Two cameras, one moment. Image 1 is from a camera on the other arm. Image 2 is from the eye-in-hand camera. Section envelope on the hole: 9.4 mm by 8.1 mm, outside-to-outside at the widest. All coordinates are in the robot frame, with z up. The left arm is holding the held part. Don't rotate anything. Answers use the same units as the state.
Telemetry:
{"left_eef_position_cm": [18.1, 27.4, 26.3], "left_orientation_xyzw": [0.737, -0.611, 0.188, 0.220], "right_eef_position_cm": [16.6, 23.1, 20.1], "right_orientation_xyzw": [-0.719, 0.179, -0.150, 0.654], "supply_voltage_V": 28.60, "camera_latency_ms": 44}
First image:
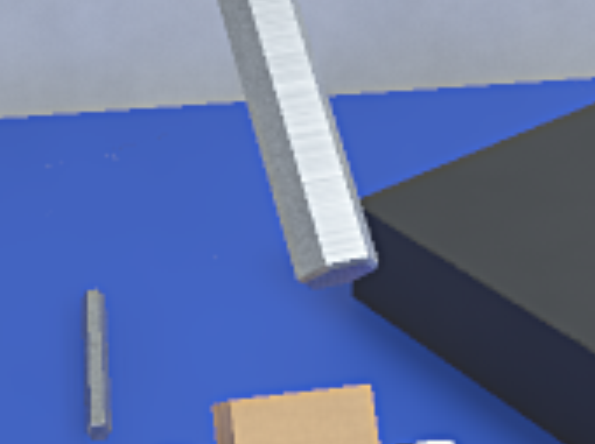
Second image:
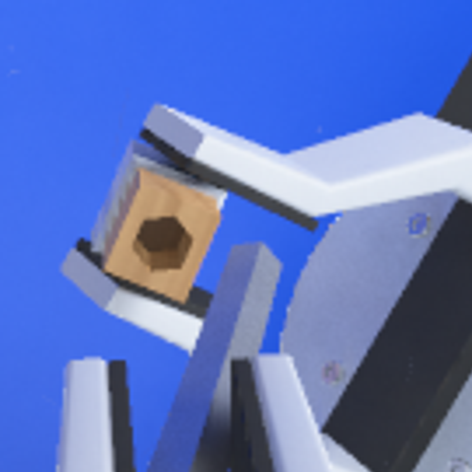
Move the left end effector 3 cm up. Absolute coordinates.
[18.1, 27.4, 29.3]

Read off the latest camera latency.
44 ms
